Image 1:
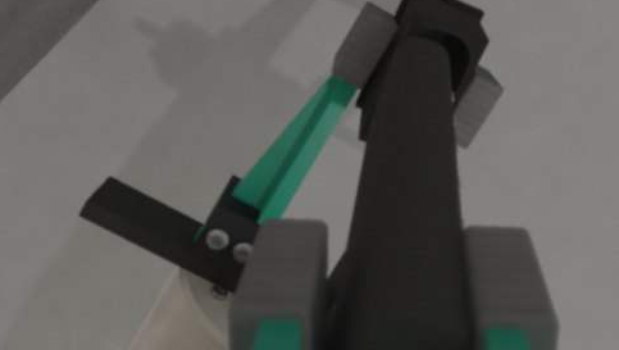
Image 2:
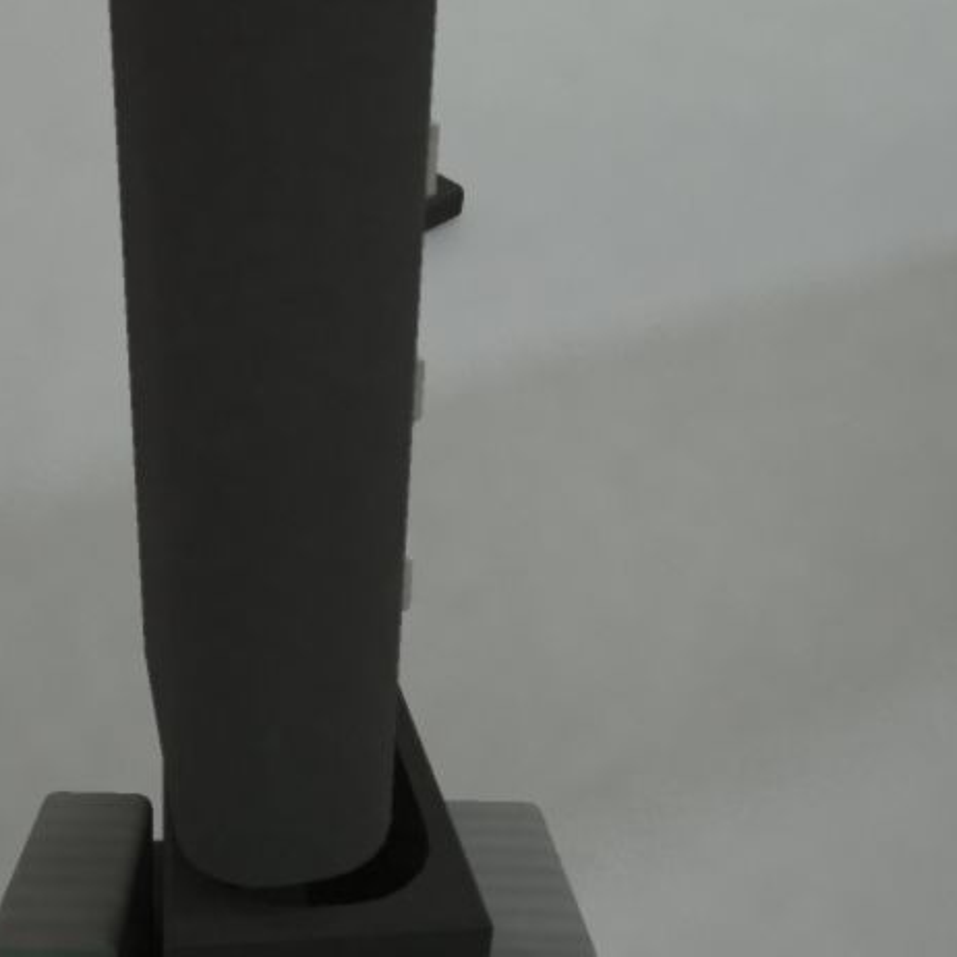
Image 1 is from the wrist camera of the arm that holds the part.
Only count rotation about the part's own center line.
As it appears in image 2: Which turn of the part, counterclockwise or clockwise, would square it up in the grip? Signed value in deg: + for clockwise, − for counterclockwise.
-16

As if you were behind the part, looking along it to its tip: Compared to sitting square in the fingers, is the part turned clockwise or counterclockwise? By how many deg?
16° clockwise

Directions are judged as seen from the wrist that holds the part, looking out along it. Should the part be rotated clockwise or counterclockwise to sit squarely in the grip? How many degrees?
16° counterclockwise

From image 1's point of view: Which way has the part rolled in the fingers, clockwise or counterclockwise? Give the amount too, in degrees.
16° clockwise
